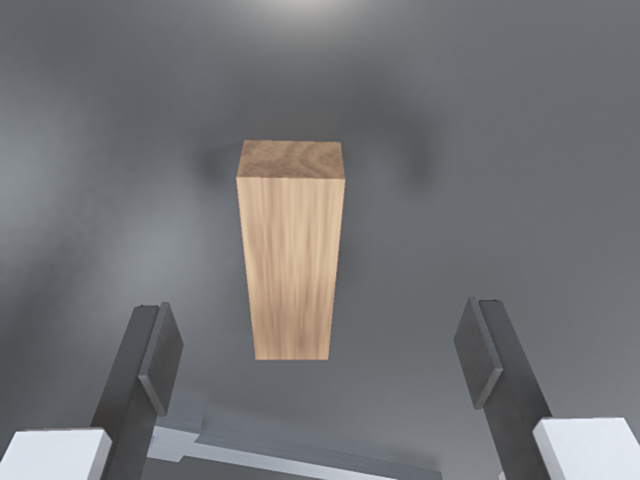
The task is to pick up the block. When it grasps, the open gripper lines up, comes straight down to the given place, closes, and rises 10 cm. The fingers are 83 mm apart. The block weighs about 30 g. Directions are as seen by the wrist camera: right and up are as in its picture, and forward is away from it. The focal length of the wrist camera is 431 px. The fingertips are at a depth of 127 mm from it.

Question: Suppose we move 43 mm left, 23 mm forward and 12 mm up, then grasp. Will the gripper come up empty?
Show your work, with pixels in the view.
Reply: Open fingertips: [75, 274] and [315, 271]
Their height above the table: 12 mm
Way in: a finger hits the block at [317, 268].
Answer: Yes.
